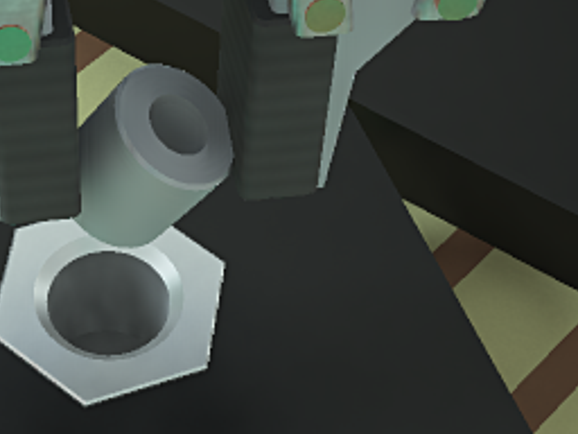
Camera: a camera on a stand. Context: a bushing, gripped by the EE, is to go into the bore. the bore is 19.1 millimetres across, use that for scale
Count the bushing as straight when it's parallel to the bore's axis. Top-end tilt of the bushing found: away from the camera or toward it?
The top end is tilted 5° toward the camera.

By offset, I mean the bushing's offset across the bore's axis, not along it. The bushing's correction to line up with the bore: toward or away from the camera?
Away

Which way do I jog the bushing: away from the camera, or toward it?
away

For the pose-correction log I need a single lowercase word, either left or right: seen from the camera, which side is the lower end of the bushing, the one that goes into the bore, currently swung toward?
left

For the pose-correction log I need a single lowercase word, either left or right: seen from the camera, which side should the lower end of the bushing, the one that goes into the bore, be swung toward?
right
